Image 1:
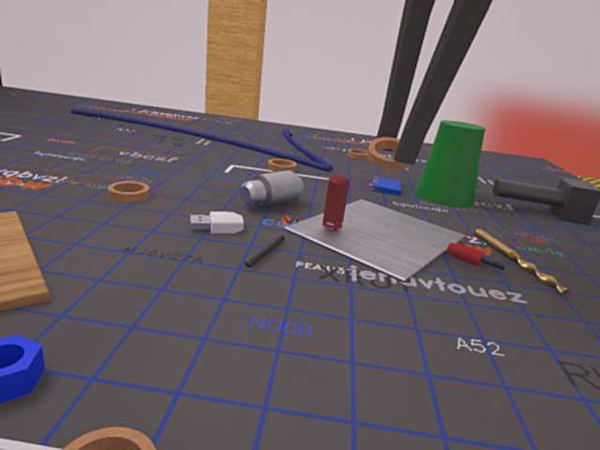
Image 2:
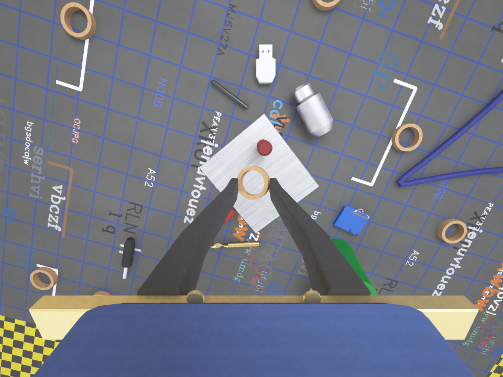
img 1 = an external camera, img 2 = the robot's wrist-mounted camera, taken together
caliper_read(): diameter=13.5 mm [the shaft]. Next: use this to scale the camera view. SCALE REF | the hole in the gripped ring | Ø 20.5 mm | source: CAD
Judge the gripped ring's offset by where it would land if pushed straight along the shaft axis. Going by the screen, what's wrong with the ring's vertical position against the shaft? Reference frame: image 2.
It's low

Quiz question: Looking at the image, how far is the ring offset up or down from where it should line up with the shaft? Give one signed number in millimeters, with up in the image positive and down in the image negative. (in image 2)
-26.4 mm

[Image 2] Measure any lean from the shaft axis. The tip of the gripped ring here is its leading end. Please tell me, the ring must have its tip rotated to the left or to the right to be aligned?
To the left.

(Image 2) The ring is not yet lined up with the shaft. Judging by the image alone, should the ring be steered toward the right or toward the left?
Toward the right

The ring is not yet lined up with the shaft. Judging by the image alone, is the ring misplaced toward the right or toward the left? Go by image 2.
Toward the left

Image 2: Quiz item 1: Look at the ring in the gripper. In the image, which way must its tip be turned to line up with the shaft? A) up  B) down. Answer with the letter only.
A
